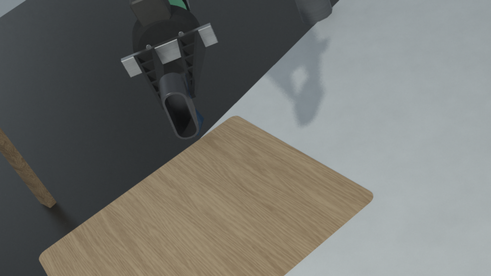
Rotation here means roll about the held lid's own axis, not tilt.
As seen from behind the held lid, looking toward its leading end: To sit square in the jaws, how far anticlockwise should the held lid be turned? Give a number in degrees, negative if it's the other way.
-5
